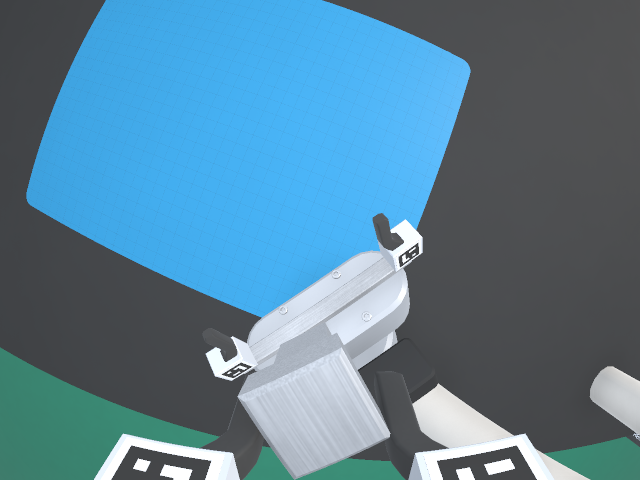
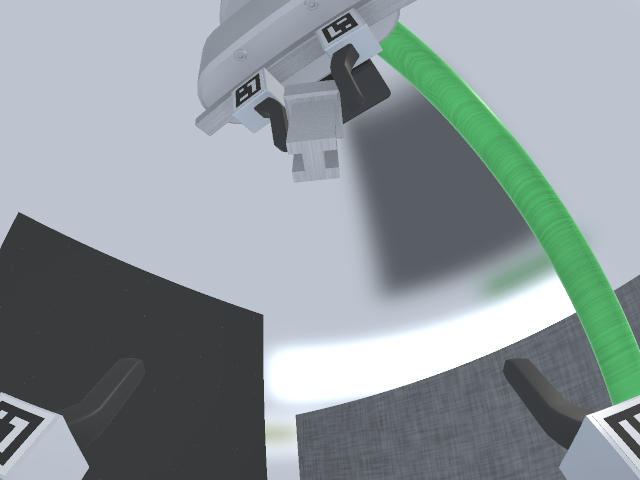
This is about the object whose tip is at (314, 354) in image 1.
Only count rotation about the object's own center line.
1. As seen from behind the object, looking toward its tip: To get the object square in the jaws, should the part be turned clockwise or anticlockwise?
clockwise

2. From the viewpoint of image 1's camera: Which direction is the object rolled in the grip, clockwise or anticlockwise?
anticlockwise
